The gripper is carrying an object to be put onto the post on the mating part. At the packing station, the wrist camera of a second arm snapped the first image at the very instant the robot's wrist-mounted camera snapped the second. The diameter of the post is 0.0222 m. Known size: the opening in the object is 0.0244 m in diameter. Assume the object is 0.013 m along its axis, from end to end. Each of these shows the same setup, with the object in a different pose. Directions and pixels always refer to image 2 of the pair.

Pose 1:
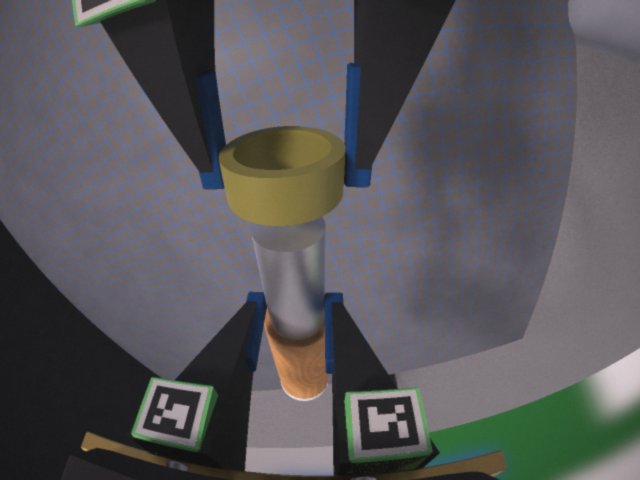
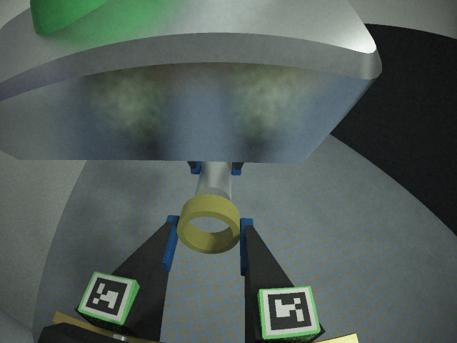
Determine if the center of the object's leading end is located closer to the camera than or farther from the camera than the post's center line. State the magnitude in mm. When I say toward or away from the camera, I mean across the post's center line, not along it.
0.0 mm

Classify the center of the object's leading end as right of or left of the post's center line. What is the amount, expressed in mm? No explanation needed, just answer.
0.0 mm

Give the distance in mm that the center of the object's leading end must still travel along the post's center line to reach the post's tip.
12.4 mm

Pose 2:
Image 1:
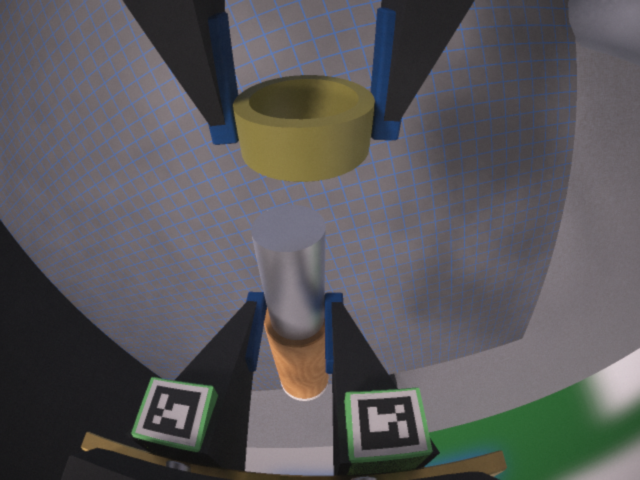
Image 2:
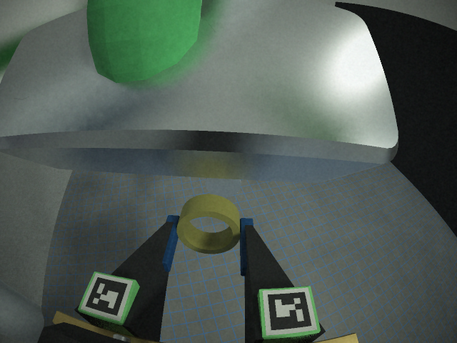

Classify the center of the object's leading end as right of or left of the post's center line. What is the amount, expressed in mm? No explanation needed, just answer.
Left, 5.8 mm

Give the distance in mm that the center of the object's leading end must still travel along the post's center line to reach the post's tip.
26.0 mm

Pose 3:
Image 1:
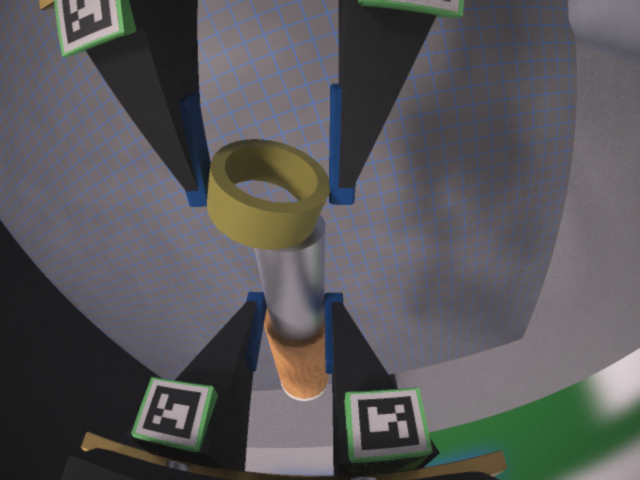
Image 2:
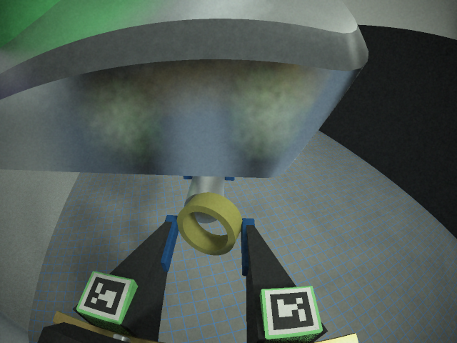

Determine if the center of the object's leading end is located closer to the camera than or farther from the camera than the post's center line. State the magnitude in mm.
Closer, 1.4 mm

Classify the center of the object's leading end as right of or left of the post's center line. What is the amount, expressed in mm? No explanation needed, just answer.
Right, 6.7 mm

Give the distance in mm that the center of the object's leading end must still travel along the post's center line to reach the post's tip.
7.2 mm

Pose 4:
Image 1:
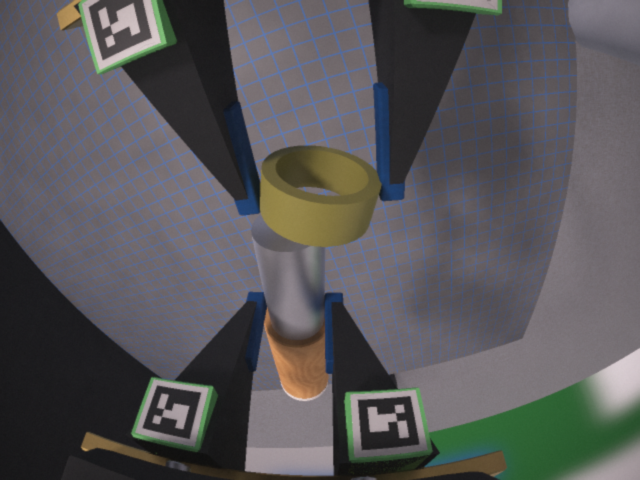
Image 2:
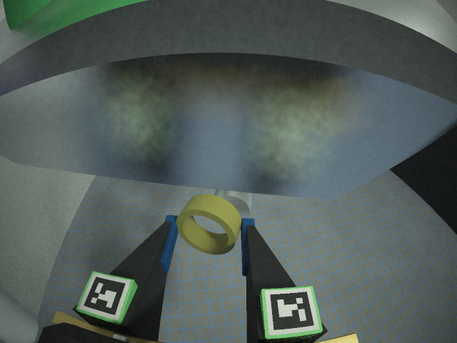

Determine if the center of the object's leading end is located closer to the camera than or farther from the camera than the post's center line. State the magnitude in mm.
Farther, 1.8 mm

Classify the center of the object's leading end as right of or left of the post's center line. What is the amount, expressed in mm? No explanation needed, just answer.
Left, 8.0 mm

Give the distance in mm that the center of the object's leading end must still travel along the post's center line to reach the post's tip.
5.7 mm

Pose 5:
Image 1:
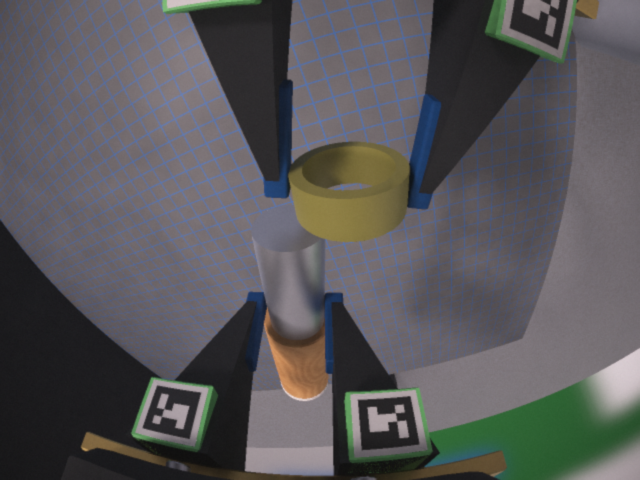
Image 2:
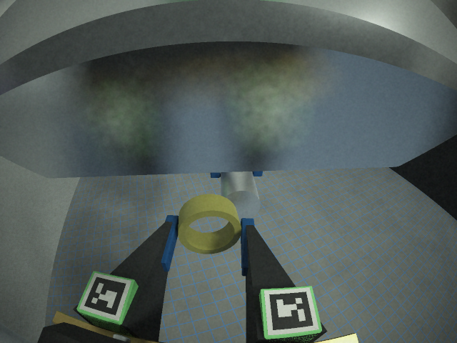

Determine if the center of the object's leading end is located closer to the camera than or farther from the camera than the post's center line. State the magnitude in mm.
Farther, 0.6 mm

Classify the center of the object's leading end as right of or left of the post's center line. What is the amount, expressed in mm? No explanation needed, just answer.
Left, 18.2 mm

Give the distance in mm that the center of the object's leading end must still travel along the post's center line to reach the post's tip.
6.9 mm
